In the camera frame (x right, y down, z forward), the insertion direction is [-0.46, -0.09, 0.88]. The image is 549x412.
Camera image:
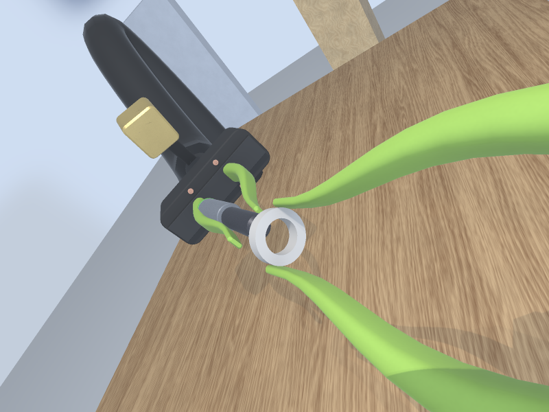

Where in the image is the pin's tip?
x=260, y=227
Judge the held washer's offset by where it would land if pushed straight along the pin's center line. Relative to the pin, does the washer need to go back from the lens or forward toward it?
Back from the lens, 7.5 mm.
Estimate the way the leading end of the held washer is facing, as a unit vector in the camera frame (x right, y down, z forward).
[-0.48, 0.03, 0.88]
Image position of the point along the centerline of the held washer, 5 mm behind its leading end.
x=279, y=236
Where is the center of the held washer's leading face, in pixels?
x=274, y=235
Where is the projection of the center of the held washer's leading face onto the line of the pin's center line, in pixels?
x=288, y=237
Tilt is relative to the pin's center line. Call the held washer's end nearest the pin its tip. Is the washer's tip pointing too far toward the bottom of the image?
Yes
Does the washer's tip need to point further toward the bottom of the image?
No
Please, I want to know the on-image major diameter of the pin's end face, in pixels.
20
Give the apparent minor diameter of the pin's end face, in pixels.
17
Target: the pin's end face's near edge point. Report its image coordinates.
x=252, y=224
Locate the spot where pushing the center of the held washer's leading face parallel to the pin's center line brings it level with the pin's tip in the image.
x=247, y=226
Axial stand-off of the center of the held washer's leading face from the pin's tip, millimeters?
30.7 mm
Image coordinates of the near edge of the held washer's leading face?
x=249, y=227
